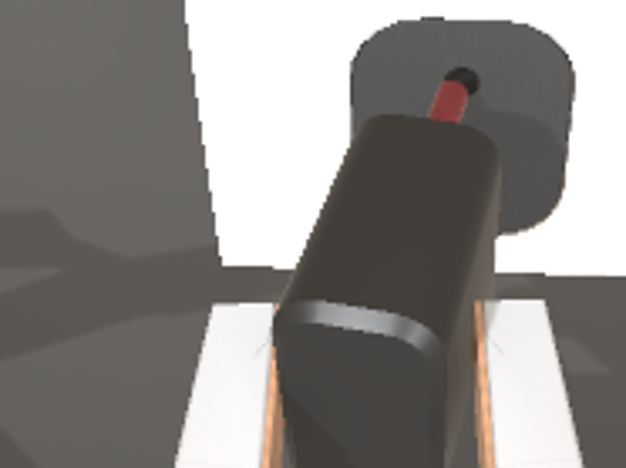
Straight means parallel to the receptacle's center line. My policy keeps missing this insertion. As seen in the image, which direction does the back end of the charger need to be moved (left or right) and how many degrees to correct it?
Right, 11 degrees
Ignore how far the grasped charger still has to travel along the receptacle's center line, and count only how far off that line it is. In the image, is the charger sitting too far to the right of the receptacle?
No
